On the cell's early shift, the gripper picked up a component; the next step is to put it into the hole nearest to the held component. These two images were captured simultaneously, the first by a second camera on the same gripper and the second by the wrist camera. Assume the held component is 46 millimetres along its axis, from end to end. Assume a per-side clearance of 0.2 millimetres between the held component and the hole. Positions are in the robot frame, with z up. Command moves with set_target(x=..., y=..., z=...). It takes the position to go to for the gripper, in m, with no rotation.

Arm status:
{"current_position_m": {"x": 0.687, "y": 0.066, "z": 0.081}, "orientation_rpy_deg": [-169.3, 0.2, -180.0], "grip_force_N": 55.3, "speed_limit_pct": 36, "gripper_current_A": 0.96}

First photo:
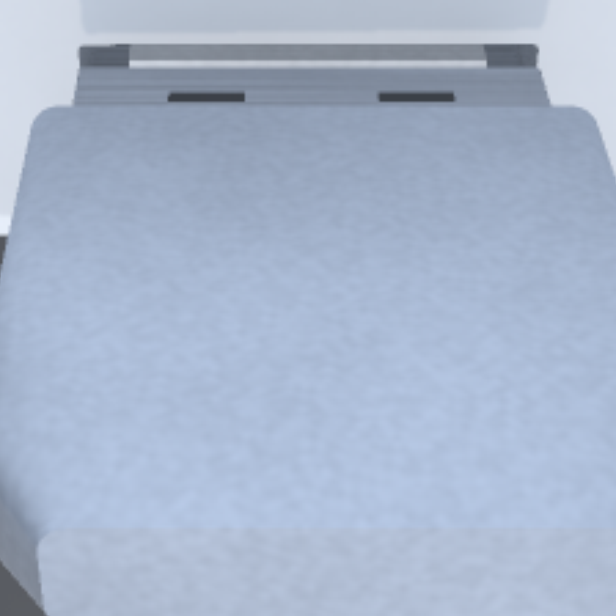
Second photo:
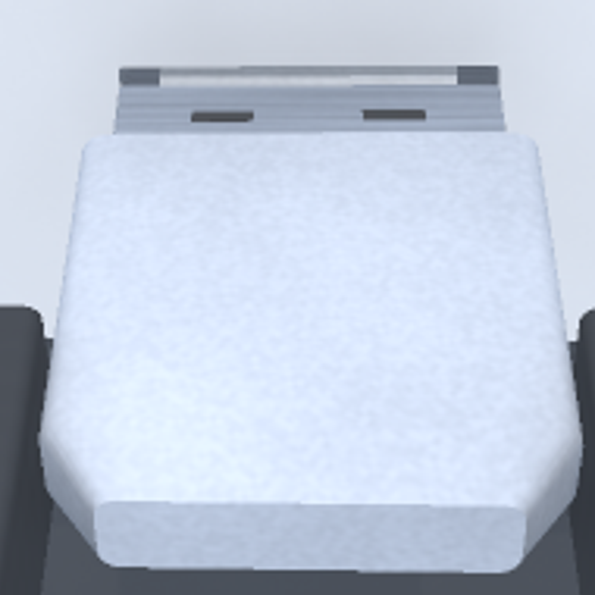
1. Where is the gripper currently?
{"x": 0.687, "y": 0.066, "z": 0.081}

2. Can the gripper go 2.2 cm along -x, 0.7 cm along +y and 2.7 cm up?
set_target(x=0.665, y=0.073, z=0.108)
